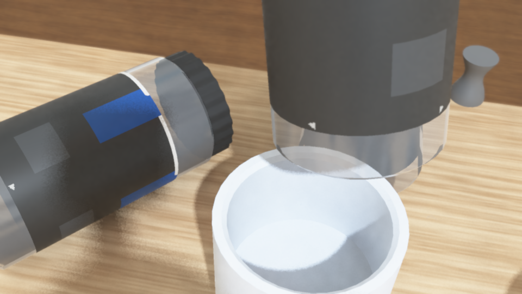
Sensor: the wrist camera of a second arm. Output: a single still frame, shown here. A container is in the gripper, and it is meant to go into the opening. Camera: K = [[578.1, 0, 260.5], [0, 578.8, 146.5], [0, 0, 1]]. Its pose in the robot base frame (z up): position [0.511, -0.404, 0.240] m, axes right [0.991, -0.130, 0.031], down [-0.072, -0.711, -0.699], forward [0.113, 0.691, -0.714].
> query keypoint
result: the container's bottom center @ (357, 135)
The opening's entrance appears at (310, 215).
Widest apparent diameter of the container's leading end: 162 px
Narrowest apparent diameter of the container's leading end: 79 px
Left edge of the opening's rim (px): (229, 200)
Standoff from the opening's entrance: 33 mm
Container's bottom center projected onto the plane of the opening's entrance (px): (345, 193)
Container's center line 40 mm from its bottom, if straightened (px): (376, 44)
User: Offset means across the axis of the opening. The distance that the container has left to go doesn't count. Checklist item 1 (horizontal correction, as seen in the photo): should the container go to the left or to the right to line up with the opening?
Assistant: Left
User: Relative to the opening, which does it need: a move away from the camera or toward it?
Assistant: toward
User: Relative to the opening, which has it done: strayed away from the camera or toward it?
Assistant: away
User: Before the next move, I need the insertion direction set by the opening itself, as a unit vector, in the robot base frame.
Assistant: [0.00, 0.00, -1.00]
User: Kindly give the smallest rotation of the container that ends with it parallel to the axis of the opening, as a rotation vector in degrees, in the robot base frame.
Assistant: [16, 4, 0]
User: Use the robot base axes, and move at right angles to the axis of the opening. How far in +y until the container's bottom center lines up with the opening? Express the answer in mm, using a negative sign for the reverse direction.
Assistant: -10
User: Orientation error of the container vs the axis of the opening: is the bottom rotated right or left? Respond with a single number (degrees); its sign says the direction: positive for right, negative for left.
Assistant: +9
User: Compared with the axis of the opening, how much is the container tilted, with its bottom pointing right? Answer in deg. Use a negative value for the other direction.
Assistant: +9
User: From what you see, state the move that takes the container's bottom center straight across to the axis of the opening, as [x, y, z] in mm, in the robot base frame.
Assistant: [-16.3, -9.7, 0.0]
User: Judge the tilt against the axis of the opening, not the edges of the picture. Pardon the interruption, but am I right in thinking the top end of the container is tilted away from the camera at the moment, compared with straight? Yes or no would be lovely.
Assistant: Yes
